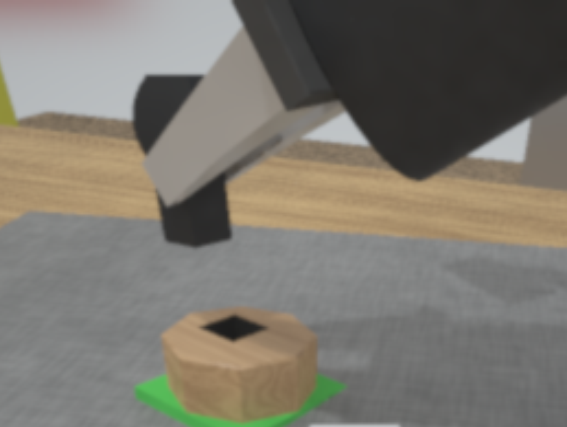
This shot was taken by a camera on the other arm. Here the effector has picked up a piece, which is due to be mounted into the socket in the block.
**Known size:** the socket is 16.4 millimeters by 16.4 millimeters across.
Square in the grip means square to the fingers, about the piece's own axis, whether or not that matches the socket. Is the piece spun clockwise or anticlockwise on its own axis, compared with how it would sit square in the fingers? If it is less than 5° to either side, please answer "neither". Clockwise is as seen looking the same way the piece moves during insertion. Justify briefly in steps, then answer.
Across its tip, its midline runs from (180, 245) to (216, 236)
Square in the fingers, that would run from (186, 245) to (210, 236)
So it's rolled about 20° clockwise
Answer: Clockwise

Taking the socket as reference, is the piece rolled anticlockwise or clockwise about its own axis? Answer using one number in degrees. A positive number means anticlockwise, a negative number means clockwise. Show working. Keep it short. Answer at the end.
Across its tip, its midline runs from (180, 245) to (216, 236)
Matched to the socket, that would run from (181, 245) to (215, 236)
So it's rolled about 2° clockwise
Answer: -2

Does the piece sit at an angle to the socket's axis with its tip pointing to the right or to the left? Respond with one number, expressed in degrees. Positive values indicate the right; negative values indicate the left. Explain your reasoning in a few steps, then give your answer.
Tip at (198, 240)
30 mm back along its center line: (181, 123)
If it were straight, that would be at (188, 124)
The difference has a component of 6.8 px to the left
At about 3.76 px/mm, that's 6.8 / 3.76 = 1.8 mm
Its tail end leans asin(1.8 / 30) = 3° that way, so its tip points to the right
Answer: 3

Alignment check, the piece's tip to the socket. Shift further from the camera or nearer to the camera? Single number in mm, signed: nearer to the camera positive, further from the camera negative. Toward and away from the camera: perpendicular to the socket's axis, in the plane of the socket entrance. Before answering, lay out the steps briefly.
Tip at (198, 240), socket at (233, 327)
Gap along the axis ≈ 25.1 mm
Pushed straight in, it lands at (206, 321)
Its miss has a component of 6.3 px further from the camera
Scale that way ≈ 1.2 px/mm
Offset = 6.3 / 1.2 = 5.2 mm
Answer: 5.2

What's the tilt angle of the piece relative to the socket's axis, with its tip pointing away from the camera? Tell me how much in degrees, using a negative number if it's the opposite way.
-4

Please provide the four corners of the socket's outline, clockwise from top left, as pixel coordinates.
(197, 327), (234, 314), (270, 328), (232, 342)

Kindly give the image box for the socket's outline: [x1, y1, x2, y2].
[197, 314, 270, 342]

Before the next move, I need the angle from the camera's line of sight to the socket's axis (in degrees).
68°

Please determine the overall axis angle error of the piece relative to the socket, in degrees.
5°
